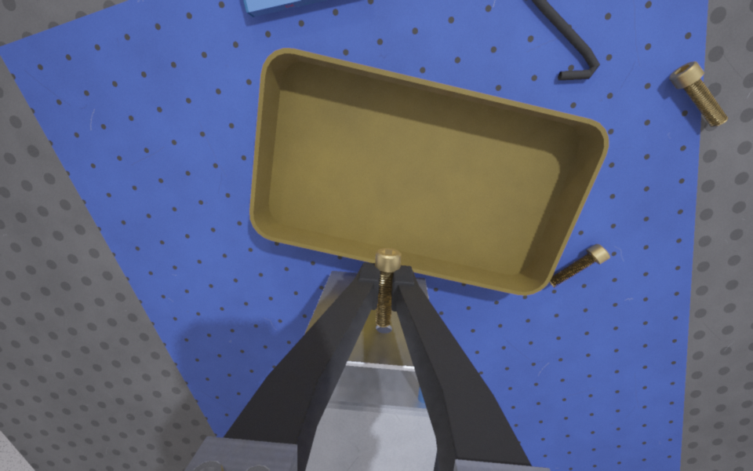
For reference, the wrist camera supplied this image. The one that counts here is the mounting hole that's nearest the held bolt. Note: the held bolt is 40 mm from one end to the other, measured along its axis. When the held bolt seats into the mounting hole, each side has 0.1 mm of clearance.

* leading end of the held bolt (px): [382, 323]
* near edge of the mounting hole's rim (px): [383, 333]
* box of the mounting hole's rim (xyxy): [376, 323, 392, 333]
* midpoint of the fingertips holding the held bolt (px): [386, 277]
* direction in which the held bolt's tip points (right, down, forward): [-0.07, 0.95, 0.31]
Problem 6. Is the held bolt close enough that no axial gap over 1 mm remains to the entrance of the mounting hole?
yes
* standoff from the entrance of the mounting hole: 0.2 mm
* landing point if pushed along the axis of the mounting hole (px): [382, 323]
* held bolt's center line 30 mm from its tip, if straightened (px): [387, 271]
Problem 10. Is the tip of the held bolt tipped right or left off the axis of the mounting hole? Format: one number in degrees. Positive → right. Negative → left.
0
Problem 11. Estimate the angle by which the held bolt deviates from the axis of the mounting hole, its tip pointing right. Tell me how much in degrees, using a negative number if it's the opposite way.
0
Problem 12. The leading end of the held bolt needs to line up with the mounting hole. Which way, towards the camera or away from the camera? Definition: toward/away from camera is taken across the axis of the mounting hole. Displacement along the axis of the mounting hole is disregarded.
towards
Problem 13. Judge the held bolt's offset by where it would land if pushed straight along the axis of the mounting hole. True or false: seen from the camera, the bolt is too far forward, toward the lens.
False
